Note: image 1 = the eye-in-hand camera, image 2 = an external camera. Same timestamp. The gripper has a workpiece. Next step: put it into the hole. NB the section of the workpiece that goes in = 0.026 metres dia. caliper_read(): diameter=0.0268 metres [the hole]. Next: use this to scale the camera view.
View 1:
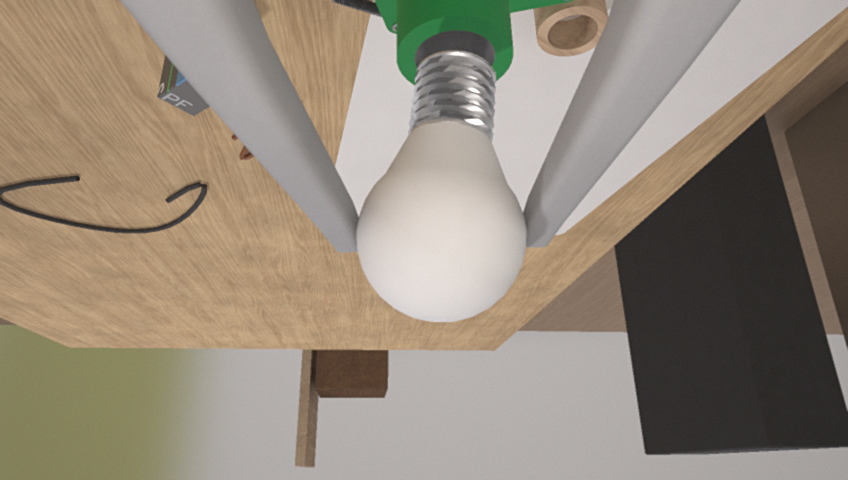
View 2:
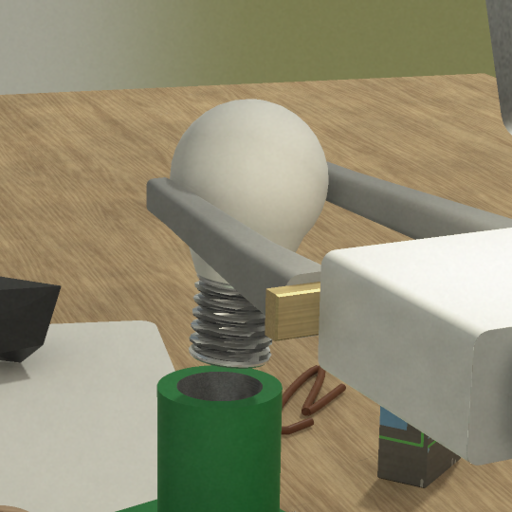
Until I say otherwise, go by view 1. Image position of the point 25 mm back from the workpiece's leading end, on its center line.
(449, 144)
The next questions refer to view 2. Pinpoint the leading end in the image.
(228, 356)
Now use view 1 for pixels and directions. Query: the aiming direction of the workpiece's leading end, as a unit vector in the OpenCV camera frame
[0.10, -0.92, 0.37]
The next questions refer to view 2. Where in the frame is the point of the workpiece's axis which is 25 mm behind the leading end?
(237, 277)
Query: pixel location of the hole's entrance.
(219, 386)
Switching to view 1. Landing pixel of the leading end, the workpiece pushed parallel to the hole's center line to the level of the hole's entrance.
(454, 46)
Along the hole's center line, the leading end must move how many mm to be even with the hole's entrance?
11.5 mm
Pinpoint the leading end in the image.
(455, 75)
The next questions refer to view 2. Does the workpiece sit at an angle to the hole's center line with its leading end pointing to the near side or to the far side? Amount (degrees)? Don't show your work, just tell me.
3° to the near side
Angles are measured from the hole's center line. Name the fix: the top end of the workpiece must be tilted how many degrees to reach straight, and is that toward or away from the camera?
3 degrees toward the camera
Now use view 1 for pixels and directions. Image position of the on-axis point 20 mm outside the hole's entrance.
(456, 109)
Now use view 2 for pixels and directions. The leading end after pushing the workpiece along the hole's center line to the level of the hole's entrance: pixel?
(228, 392)
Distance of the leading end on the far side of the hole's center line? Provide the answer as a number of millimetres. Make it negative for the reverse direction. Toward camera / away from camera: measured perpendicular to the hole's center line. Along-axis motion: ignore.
-5.3
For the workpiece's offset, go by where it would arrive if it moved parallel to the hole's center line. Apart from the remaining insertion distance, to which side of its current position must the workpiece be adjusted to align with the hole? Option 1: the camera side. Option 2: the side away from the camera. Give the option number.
2
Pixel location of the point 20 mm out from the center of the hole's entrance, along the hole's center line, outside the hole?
(220, 324)
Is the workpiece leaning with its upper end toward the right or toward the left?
Its upper end is leaning toward the right.
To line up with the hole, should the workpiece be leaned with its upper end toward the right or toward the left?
Its upper end should be leaned toward the left.
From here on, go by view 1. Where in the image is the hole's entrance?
(454, 58)
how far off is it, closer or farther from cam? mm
closer, 6.0 mm
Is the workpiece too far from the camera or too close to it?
Too close to the camera, by 6.0 mm.
